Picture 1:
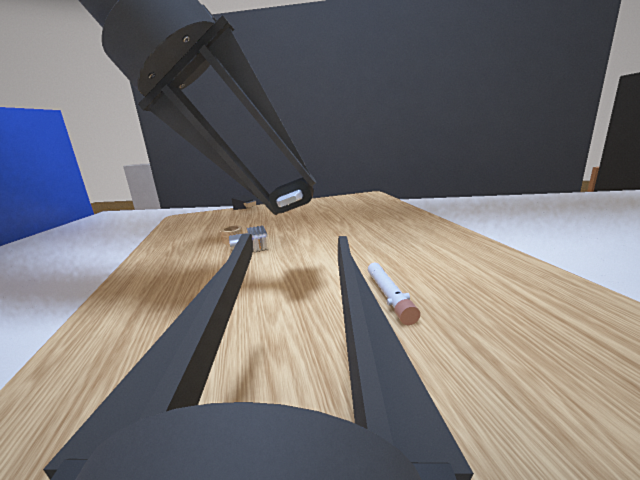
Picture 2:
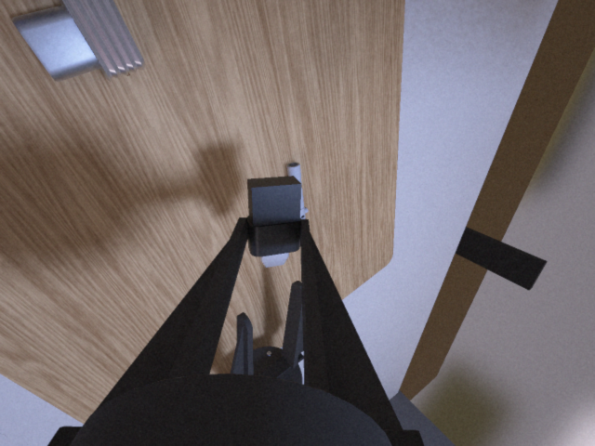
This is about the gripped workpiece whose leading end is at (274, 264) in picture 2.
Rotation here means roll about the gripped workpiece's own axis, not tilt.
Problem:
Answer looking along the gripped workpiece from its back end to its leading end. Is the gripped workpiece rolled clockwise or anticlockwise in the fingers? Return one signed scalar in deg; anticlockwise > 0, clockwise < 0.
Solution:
18

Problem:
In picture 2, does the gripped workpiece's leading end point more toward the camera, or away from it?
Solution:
Away

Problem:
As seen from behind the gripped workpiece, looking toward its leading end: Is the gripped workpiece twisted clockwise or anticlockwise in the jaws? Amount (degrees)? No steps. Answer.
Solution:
Anticlockwise, 18 deg

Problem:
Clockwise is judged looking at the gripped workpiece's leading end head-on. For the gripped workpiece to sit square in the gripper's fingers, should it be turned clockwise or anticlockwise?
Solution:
Anticlockwise
